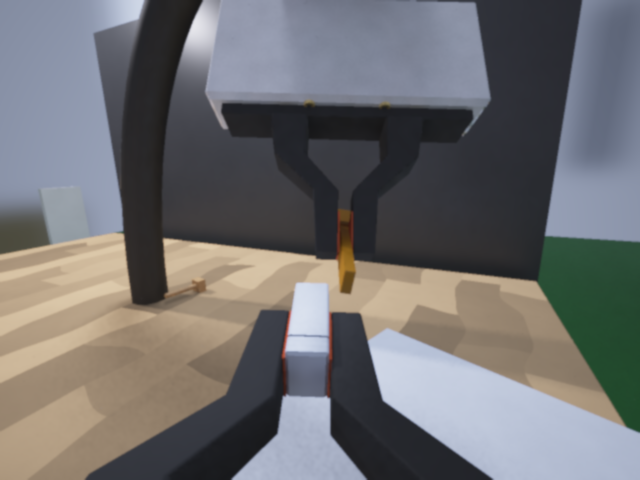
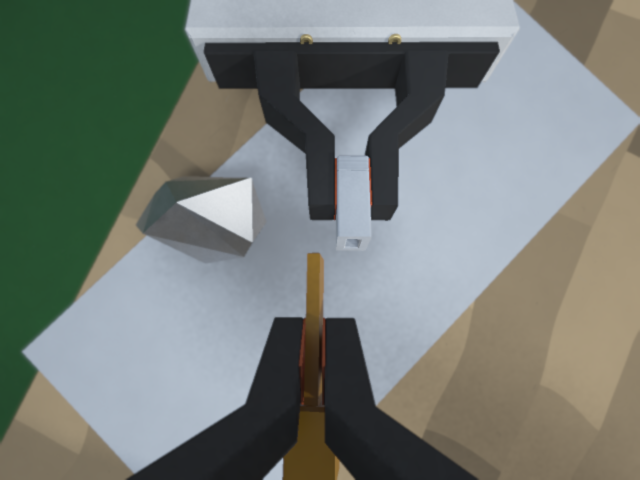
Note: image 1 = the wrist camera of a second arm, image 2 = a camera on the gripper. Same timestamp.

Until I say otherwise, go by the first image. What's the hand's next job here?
Twist the held piece 7.4 deg clockwise, as seen from its tail end. Shift the held piece 12.2 mm left and 4.2 mm away from the camera. Then guide it straight in.

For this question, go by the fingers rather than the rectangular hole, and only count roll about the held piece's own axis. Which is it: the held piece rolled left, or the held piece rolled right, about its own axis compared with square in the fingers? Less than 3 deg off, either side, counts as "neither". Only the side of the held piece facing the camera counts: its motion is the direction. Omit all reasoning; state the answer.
right

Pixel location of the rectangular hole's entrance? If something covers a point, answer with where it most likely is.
[312, 303]

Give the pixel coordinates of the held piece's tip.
[347, 283]

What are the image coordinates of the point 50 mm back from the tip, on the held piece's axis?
[341, 227]

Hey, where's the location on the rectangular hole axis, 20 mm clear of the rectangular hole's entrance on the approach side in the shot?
[314, 271]

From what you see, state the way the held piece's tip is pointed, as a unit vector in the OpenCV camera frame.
[-0.02, 0.41, -0.91]

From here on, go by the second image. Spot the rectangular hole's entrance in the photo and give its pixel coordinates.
[352, 244]

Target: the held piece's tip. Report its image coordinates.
[315, 255]

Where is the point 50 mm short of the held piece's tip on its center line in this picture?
[313, 437]

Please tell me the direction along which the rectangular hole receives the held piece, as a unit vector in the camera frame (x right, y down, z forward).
[0.01, -0.95, 0.31]

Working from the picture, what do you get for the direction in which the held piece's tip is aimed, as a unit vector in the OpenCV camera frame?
[0.01, -0.96, 0.27]

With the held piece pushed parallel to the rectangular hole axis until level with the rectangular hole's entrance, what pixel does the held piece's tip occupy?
[316, 239]

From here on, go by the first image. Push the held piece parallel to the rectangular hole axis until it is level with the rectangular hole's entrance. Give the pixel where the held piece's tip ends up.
[348, 292]
